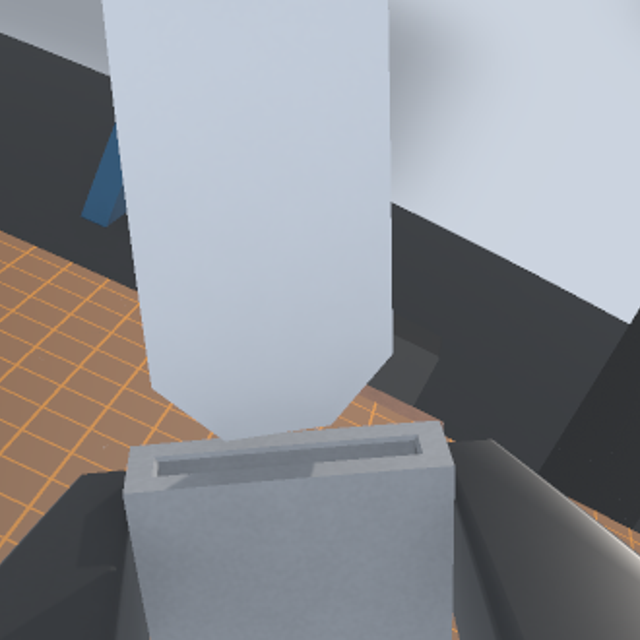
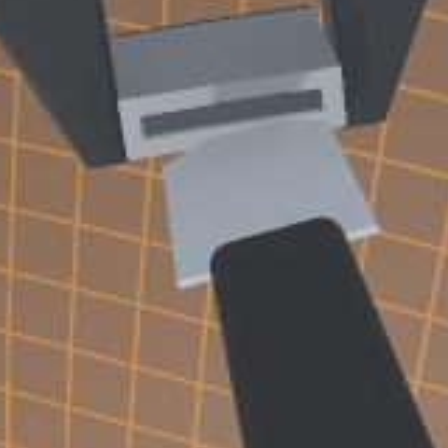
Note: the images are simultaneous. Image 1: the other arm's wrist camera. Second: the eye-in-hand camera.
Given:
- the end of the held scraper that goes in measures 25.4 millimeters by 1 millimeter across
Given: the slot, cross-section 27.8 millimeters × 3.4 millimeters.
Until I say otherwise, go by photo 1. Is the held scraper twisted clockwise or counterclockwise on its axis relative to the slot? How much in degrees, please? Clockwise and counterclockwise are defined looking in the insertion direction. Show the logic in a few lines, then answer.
Across its tip, its midline runs from [224, 440] to [330, 424]
Matched to the slot, that would run from [224, 436] to [331, 427]
So it's rolled about 7° counterclockwise
Answer: 7° counterclockwise
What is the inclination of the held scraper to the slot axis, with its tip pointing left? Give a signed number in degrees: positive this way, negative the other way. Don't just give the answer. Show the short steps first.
Tip at [277, 432]
30 mm back along its center line: [258, 167]
If it were straight, that would be at [255, 161]
The difference has a component of 1.8 px right
At about 10.53 px/mm, that's 1.8 / 10.53 = 0.2 mm
Its tail end leans asin(0.2 / 30) = 0° that way
Answer: 0
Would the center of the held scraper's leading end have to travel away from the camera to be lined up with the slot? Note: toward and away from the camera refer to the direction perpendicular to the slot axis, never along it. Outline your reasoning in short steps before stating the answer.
Photo 1: tip at [277, 432], slot at [286, 454]
Photo 2: tip at [241, 131], slot at [233, 112]
Let g be the gap along the axis, d the offset away from photo 1's camera, and s the offset to the right in photo 1
s ≈ -0.7 mm
In photo 1 it looks 2.6 mm out along the axis: 0.87 g + 0.5 d = 2.6
In photo 2 it looks 3.3 mm out along the axis: 0.34 g + 0.93 d - 0.12 s = 3.3
Solving: g = 1.3 mm, d = 3.0 mm
Answer: No
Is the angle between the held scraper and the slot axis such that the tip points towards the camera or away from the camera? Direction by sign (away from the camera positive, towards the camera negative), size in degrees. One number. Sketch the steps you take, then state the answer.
Tip at [277, 432]
30 mm back along its center line: [258, 167]
If it were straight, that would be at [255, 161]
The difference has a component of 5.6 px towards the camera
At about 2.61 px/mm, that's 5.6 / 2.61 = 2.1 mm
Its tail end leans asin(2.1 / 30) = 4° that way, so its tip points away from the camera
Answer: 4
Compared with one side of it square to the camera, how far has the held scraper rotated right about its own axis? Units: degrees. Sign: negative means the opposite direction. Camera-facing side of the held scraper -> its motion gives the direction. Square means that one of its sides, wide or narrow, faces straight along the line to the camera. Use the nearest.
7
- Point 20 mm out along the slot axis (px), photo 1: [272, 278]
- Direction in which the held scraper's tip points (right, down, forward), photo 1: [0.02, 0.77, 0.64]
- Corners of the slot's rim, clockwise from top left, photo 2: [142, 117], [321, 89], [323, 109], [145, 137]
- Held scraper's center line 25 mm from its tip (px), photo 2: [255, 180]
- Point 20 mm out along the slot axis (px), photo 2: [245, 157]
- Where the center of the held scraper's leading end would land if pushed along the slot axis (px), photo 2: [240, 129]
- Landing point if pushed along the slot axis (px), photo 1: [278, 442]
